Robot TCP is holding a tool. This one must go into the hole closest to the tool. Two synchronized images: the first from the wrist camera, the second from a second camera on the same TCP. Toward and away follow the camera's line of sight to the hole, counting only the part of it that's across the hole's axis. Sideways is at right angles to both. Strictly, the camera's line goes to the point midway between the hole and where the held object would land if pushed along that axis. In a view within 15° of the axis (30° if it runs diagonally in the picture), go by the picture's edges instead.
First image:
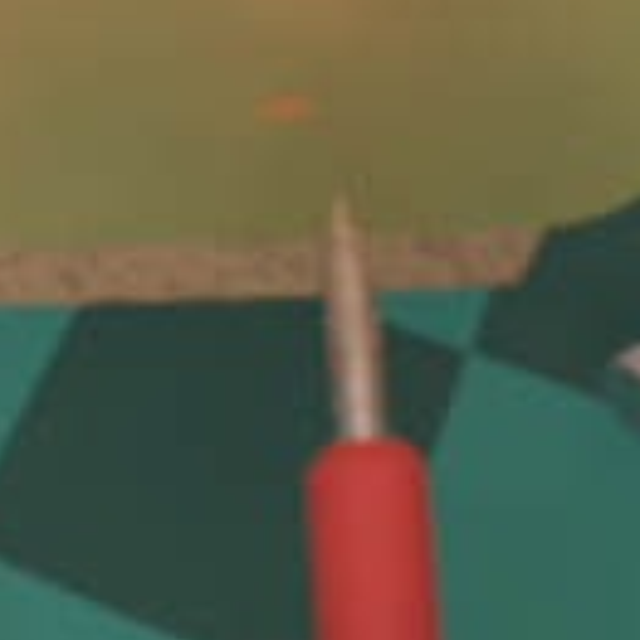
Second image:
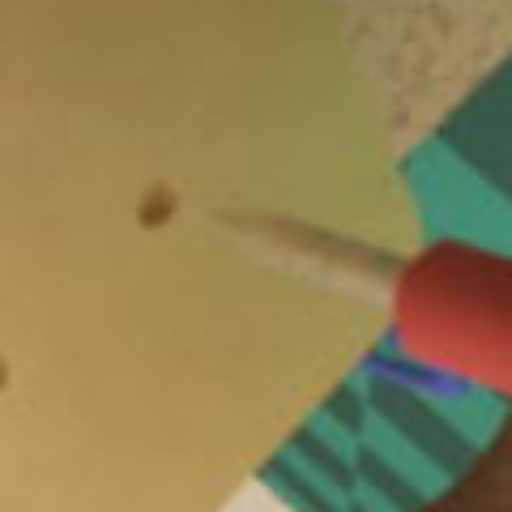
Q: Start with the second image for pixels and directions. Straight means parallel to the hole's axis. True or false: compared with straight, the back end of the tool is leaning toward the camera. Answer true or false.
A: false
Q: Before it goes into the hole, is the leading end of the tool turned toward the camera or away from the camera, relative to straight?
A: toward
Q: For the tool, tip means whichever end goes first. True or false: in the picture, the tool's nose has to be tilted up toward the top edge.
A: True
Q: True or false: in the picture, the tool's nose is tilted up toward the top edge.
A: False
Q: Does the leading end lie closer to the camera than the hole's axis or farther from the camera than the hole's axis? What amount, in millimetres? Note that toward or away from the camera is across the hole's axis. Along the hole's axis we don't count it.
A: closer, 4 mm
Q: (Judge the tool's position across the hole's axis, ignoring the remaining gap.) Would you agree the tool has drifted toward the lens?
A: Yes
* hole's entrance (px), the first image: [285, 107]
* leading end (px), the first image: [339, 197]
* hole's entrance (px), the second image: [158, 204]
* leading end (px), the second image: [209, 215]
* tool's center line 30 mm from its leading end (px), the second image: [490, 318]
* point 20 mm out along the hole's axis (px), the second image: [294, 303]
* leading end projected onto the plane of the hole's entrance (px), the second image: [148, 171]
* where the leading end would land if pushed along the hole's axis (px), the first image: [327, 111]
